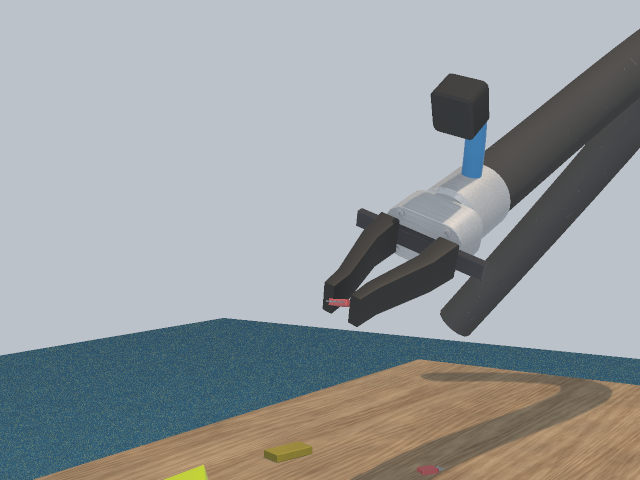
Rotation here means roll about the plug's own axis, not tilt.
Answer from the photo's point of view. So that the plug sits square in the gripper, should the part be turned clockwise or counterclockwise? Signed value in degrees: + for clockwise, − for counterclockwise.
22
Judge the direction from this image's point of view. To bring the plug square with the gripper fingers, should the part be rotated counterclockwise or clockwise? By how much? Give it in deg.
clockwise, 22°
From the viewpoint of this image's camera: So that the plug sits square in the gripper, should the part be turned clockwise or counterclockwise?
clockwise
